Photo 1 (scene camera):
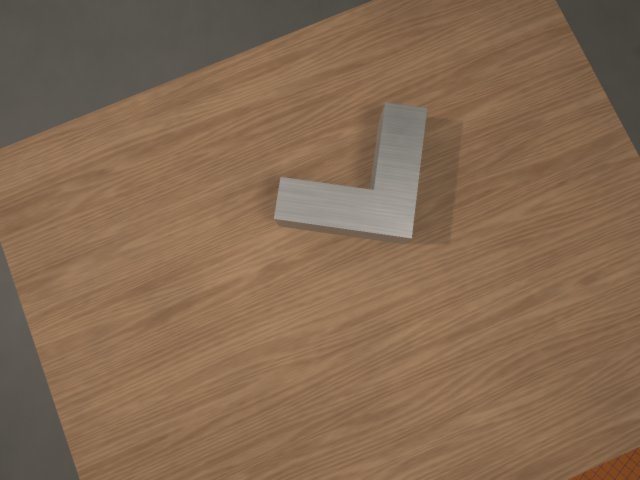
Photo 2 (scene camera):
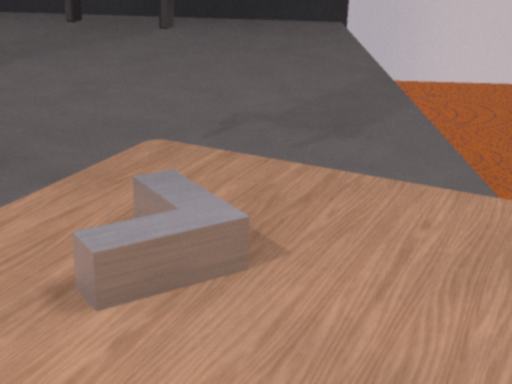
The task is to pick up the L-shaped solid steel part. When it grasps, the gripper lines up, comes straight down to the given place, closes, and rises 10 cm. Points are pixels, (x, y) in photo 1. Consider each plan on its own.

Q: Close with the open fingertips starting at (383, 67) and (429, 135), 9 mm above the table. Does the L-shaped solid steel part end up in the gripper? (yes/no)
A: no

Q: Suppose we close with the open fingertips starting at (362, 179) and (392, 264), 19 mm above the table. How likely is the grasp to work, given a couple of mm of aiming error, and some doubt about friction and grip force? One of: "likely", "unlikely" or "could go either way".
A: could go either way
